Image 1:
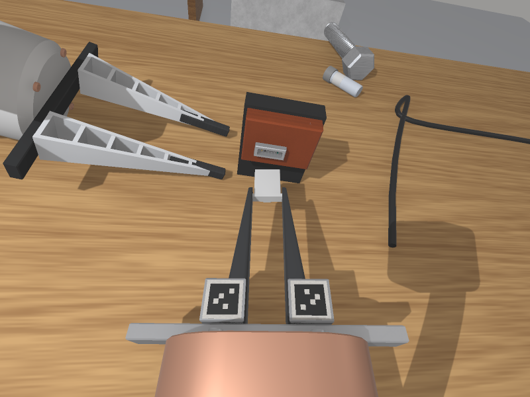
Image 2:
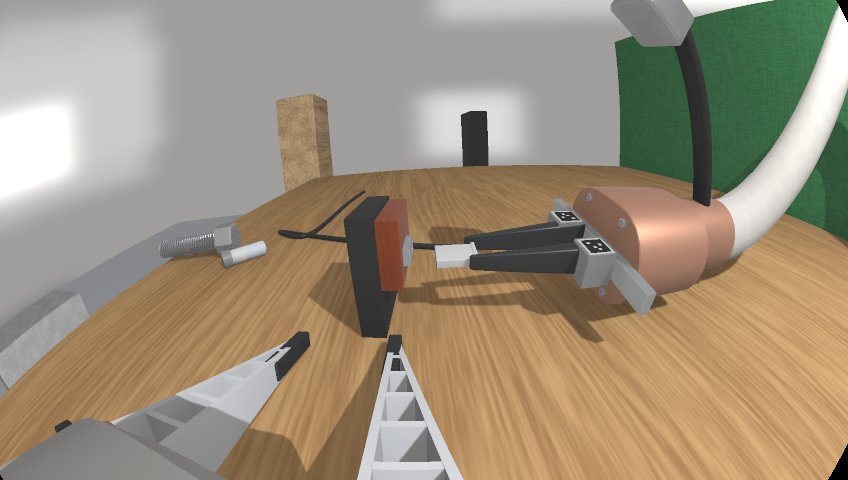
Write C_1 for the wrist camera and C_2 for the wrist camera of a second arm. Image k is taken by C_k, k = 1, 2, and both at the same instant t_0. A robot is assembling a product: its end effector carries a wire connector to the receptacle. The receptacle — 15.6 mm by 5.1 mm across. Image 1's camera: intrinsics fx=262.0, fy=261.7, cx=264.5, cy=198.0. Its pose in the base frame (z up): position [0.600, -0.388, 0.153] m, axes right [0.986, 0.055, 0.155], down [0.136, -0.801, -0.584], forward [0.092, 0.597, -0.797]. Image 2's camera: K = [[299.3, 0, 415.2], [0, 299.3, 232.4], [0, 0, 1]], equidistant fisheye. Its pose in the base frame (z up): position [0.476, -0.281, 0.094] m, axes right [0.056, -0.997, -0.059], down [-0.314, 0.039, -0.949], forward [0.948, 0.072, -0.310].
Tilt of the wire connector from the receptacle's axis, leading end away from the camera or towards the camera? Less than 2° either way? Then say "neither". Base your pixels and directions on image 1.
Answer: neither
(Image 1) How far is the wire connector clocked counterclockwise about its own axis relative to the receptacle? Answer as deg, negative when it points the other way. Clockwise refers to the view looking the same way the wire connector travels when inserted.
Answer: 9
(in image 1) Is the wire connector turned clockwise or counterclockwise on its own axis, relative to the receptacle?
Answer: Counterclockwise
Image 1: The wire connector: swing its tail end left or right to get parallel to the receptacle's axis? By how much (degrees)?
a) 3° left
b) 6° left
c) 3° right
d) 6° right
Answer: a
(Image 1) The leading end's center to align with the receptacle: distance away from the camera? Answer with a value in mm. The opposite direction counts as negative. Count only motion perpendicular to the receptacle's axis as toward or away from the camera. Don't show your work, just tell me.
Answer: -4
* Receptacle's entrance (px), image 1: (269, 153)
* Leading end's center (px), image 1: (267, 171)
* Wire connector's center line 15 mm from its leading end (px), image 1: (267, 191)
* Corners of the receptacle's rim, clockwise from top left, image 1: (257, 148), (282, 152), (281, 158), (256, 154)
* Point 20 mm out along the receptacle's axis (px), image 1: (268, 177)
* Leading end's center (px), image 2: (435, 256)
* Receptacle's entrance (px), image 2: (411, 250)
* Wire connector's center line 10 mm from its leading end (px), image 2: (455, 255)
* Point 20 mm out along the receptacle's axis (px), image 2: (452, 248)
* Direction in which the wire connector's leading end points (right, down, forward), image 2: [-1.00, 0.05, 0.03]
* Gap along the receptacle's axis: 12 mm
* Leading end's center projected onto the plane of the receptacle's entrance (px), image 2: (412, 257)
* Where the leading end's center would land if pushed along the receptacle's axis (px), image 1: (268, 158)
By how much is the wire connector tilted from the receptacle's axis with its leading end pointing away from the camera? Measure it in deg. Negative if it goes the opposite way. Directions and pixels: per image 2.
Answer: -3
